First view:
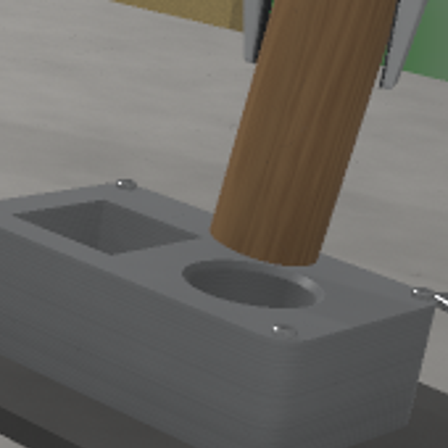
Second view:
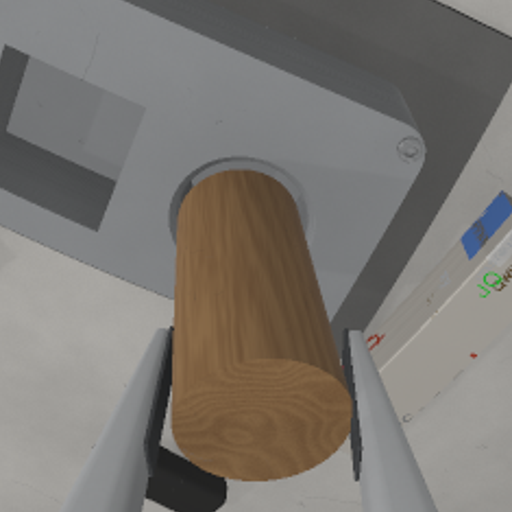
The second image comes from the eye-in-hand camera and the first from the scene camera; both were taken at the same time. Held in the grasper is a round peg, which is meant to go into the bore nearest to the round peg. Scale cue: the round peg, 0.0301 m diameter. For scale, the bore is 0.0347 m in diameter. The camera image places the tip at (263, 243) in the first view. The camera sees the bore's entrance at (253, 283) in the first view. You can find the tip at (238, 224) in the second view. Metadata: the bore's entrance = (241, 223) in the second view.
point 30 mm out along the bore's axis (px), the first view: (273, 171)
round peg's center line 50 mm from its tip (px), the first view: (320, 55)
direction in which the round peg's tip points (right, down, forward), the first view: [-0.23, 0.82, 0.52]
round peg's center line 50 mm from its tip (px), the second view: (254, 356)
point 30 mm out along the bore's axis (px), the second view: (234, 289)
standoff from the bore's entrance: 9.5 mm
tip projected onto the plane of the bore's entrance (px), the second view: (240, 205)
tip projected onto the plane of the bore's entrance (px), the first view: (257, 278)
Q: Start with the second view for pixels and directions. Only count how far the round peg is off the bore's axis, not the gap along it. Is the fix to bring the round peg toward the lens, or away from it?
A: Away from the lens, 5.2 mm.
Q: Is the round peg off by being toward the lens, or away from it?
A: Toward the lens, 5.2 mm.
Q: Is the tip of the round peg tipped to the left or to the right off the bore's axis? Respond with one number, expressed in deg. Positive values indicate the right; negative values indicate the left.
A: -7
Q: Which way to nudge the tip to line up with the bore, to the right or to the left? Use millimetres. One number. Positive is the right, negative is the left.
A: +0.8
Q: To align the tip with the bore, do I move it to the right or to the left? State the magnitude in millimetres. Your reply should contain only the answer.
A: right, 0.8 mm
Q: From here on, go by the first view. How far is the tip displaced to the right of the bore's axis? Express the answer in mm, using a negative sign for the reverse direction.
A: +0.9
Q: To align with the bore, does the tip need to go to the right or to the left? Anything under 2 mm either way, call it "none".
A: none
